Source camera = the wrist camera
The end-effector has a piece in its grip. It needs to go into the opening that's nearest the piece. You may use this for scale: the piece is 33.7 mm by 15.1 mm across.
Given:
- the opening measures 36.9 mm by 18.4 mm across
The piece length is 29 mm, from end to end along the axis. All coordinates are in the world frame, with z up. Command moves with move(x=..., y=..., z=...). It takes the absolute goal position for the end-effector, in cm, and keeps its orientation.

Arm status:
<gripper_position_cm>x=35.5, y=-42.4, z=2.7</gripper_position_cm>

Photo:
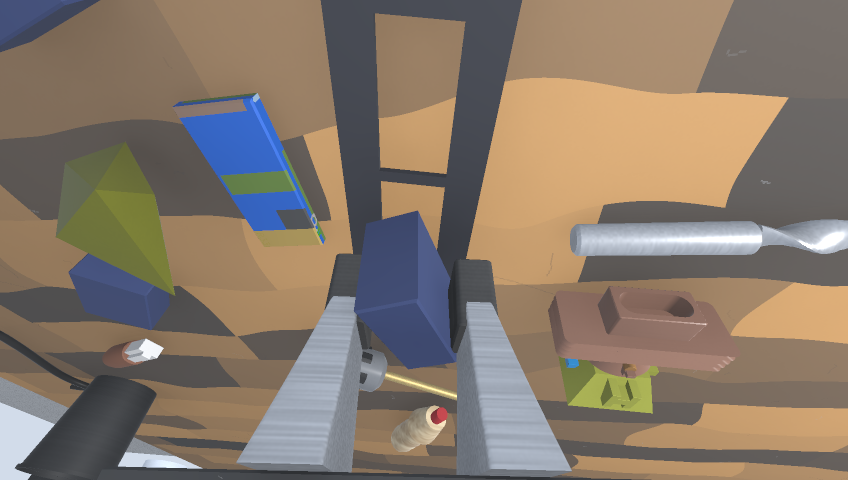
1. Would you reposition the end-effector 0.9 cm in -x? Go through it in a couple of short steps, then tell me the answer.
Now at x=35.5, y=-42.4, z=2.7
Move by x=-0.9, y=0.0, z=0.0
x: 35.5 - 0.9 = 34.6
y: -42.4 + 0.0 = -42.4
z: 2.7 + 0.0 = 2.7
Answer: move(x=34.6, y=-42.4, z=2.7)
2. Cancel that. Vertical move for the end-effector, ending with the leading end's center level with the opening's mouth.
move(x=35.5, y=-42.4, z=2.0)
